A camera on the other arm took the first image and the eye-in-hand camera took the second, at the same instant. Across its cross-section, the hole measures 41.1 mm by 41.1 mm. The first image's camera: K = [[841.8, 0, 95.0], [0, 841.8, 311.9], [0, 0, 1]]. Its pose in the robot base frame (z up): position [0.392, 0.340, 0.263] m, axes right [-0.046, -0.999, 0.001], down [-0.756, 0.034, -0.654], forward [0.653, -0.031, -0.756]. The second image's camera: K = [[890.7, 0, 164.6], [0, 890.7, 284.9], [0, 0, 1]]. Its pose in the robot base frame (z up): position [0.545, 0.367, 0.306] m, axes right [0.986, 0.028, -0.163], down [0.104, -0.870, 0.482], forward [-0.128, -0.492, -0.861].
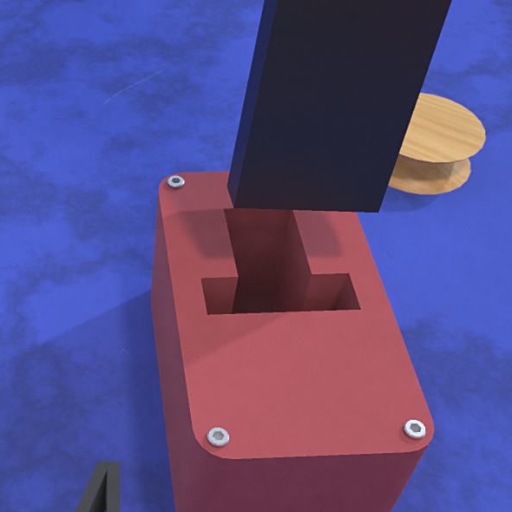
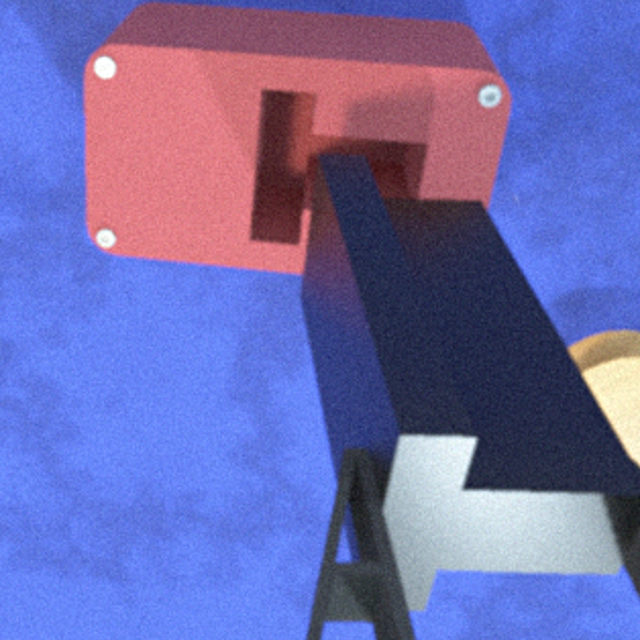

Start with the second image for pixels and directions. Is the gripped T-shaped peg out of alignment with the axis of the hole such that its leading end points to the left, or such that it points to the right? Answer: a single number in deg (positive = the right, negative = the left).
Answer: -8
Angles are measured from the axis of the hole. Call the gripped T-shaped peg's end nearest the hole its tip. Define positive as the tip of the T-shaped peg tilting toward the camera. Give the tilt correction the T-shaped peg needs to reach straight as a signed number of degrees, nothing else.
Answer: -6
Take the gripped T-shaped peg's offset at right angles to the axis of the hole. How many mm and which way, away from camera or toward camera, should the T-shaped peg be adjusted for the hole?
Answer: 7 mm toward the camera.
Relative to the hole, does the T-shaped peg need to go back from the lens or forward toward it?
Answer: Forward toward the lens, 7 mm.
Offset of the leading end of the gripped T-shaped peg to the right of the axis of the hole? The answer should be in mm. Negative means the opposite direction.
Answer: +12
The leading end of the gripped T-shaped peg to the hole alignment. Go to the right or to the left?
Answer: left
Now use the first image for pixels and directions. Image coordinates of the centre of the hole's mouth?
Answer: (270, 256)
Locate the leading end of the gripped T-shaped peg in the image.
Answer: (289, 171)
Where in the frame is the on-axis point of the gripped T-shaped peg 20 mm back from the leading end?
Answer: (306, 104)
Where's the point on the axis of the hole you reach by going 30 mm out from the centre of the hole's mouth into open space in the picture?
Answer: (289, 173)
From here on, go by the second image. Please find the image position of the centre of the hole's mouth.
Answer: (337, 175)
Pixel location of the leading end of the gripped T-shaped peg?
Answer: (390, 231)
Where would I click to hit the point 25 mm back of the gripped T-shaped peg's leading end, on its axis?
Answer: (414, 292)
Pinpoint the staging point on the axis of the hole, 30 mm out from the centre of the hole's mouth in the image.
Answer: (337, 226)
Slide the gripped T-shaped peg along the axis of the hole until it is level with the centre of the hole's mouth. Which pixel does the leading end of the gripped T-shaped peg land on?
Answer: (386, 196)
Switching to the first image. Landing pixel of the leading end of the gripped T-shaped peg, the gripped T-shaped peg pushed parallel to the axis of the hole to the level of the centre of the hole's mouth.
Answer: (277, 225)
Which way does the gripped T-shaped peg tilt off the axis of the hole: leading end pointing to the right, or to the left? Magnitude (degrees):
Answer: 1° left
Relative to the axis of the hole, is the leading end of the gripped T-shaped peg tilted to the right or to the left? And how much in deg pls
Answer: 1° left
